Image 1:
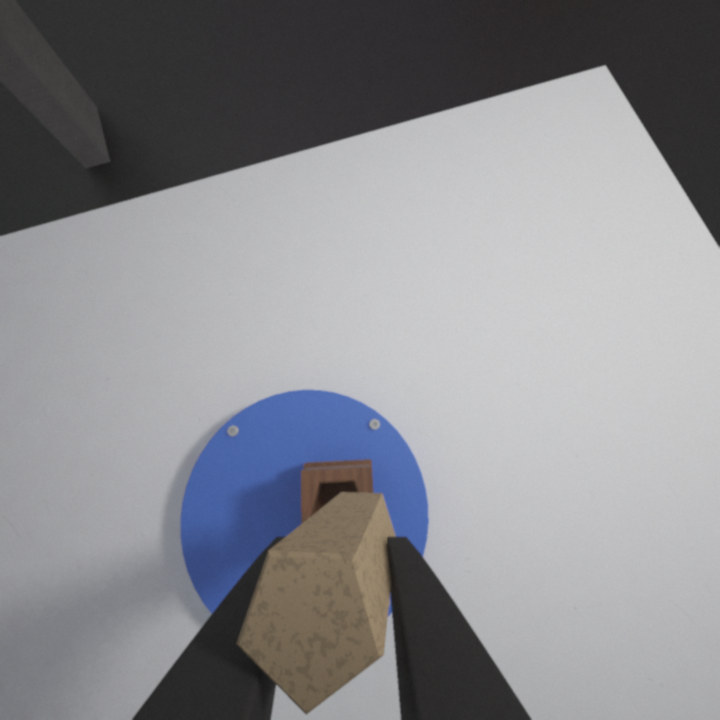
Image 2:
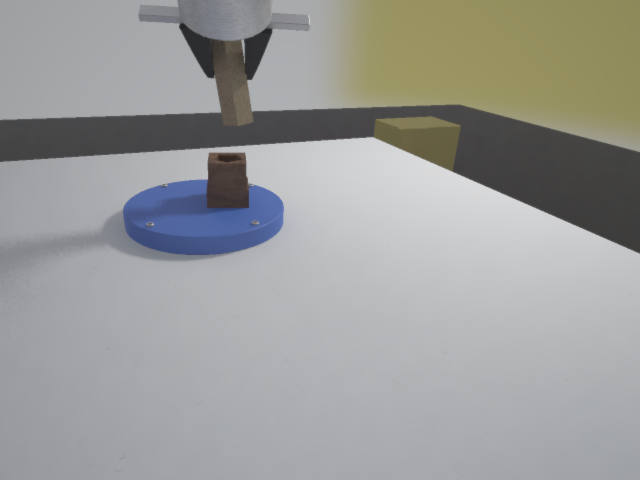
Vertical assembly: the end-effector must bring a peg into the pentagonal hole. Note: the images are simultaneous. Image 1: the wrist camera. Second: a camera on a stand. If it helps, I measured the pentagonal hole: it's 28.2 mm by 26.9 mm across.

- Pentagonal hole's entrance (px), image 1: x=337, y=507
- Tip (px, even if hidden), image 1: x=361, y=522
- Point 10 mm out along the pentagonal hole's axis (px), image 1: x=336, y=511
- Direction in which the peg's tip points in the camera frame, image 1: [0.12, 0.22, 0.97]
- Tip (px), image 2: x=238, y=123
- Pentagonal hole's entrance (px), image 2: x=227, y=157
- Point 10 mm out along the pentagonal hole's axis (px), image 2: x=226, y=147
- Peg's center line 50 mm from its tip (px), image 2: x=229, y=66
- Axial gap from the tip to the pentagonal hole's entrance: 33.4 mm
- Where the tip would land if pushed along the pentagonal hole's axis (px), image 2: x=239, y=158
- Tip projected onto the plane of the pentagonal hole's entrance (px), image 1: x=360, y=507
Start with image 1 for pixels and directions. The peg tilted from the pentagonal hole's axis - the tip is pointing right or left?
Right
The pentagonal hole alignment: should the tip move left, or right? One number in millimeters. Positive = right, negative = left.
-11.5
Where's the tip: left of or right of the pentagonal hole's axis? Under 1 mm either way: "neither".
Right
